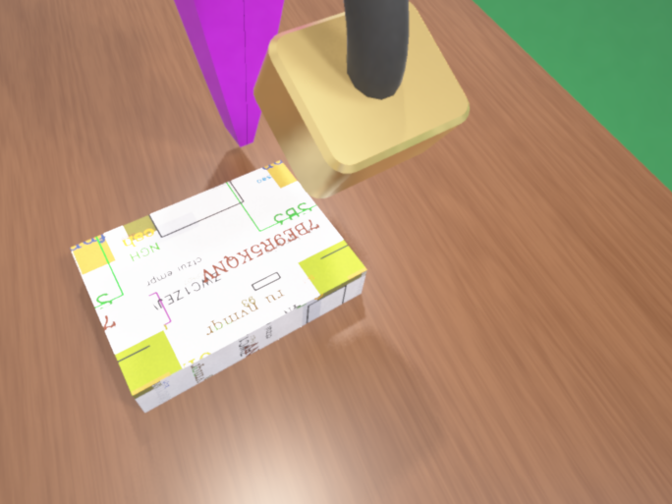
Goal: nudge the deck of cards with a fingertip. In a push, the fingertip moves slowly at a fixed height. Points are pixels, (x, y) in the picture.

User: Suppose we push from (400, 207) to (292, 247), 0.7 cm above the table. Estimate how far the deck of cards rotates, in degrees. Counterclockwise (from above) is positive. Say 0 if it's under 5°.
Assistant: 0
